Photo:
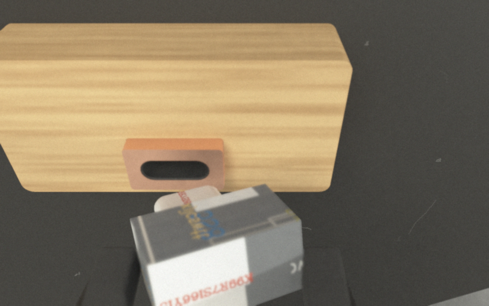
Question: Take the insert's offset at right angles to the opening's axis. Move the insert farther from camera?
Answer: No
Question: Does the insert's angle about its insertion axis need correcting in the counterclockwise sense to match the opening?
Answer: No.
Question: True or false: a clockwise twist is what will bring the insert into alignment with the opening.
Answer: True
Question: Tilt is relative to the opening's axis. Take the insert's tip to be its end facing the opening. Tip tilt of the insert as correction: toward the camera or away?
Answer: As correction, the tip should be tilted 27° toward the camera.
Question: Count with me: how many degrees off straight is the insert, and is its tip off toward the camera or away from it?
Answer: 27 degrees, away from the camera.
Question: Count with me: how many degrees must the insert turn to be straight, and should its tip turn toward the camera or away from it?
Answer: 27 degrees, toward the camera.
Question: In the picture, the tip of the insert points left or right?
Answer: left
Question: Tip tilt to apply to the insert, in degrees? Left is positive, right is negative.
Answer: -16°
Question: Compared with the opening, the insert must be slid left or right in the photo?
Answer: Left
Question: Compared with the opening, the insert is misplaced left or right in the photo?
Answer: Right
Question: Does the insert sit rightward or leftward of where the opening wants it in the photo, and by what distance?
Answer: Rightward, 5 mm
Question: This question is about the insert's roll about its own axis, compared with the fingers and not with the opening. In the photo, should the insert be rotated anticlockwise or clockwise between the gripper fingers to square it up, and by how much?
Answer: It should be rotated 6° clockwise between the fingers.
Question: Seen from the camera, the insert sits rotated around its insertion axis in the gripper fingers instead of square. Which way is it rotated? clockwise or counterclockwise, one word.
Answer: counterclockwise
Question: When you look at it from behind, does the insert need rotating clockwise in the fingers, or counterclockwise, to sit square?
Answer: clockwise
